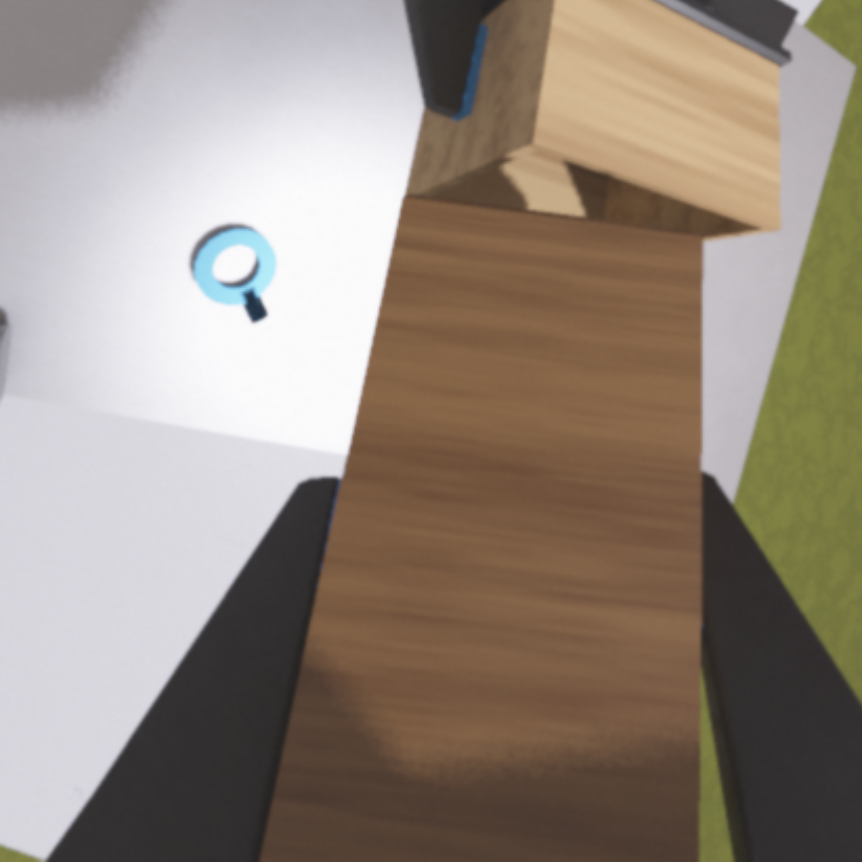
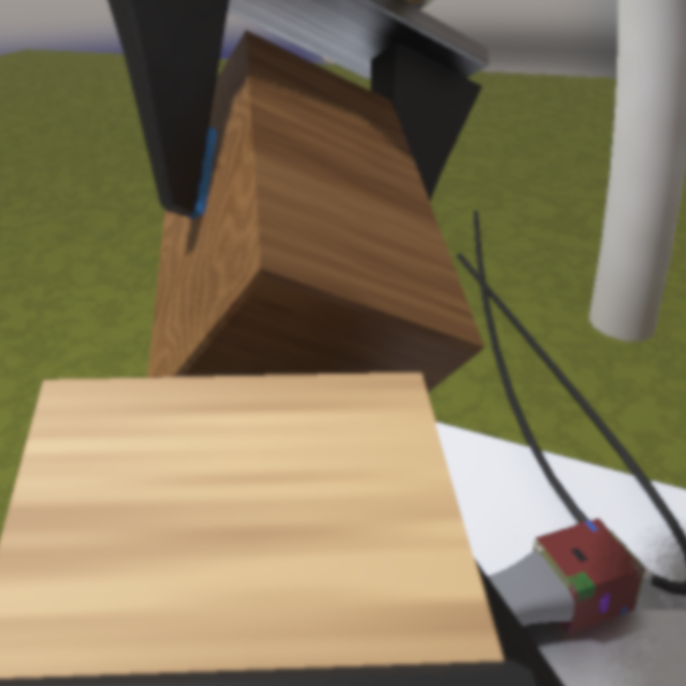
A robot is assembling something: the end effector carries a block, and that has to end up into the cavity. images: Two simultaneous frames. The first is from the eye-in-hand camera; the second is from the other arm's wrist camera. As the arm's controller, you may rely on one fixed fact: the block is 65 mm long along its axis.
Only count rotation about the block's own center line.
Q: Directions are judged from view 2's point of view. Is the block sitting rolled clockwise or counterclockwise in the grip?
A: counterclockwise
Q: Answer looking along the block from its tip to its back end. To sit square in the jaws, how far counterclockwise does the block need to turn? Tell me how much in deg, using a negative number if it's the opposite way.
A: -1.7
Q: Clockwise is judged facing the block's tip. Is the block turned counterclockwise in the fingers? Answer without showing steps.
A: yes
